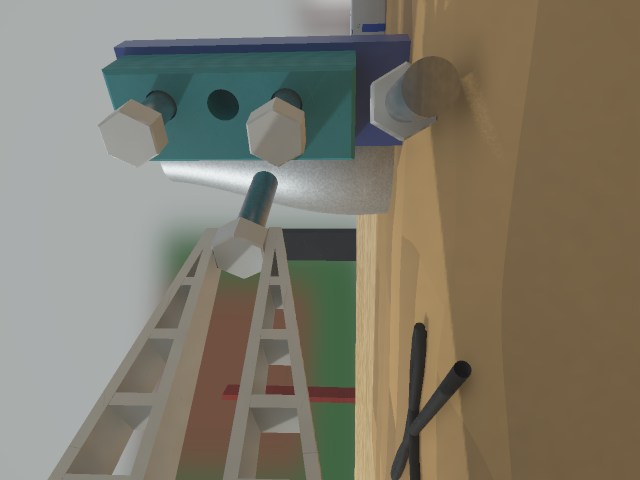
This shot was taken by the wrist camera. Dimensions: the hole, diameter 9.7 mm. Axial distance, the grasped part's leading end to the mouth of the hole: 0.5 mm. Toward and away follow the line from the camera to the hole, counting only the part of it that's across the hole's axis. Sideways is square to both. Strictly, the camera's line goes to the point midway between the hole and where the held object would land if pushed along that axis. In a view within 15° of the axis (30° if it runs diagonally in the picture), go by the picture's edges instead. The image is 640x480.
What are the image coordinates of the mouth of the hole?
(223, 105)
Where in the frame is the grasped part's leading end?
(265, 182)
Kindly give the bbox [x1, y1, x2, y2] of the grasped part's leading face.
[252, 171, 277, 192]
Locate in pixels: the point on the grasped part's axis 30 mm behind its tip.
(245, 238)
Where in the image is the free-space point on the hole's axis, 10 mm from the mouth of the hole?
(215, 117)
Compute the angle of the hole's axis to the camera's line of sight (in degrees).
25°
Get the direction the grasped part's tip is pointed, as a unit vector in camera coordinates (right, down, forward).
[0.09, -0.64, 0.76]
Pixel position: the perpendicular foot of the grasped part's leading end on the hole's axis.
(222, 105)
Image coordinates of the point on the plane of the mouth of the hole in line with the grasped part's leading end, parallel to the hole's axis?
(265, 181)
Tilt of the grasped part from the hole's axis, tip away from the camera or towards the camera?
Towards
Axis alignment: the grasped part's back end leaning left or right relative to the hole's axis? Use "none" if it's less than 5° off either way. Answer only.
none
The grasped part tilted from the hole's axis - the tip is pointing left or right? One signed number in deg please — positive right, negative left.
1
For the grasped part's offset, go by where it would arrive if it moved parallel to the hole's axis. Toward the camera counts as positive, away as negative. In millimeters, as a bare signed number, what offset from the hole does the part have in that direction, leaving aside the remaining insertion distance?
-18.2
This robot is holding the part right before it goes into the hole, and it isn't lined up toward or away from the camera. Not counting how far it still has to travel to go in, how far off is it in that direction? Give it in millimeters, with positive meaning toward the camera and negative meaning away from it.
-18.2 mm
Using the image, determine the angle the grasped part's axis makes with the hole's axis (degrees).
4°
